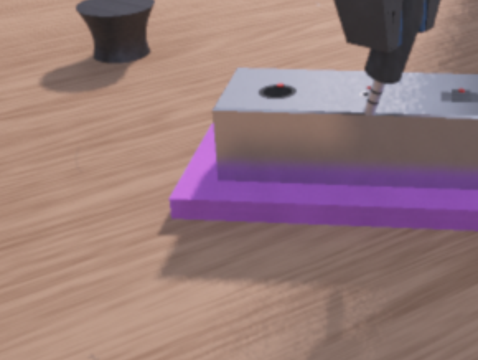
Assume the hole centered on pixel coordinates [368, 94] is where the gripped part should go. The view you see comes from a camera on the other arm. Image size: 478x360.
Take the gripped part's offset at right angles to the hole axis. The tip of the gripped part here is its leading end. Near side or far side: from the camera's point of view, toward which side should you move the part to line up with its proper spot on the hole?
Far side
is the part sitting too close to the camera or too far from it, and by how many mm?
too close to the camera, 14.3 mm
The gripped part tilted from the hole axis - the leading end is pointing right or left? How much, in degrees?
left, 15.8°
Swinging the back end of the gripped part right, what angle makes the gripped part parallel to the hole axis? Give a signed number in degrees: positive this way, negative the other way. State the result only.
-15.8
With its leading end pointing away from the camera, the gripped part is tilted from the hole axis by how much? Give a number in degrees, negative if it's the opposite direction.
11.6
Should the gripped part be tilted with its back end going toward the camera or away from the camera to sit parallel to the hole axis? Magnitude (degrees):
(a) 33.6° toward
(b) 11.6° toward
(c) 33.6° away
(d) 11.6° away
d
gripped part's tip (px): (368, 112)
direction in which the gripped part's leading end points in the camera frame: [-0.28, 0.78, 0.56]
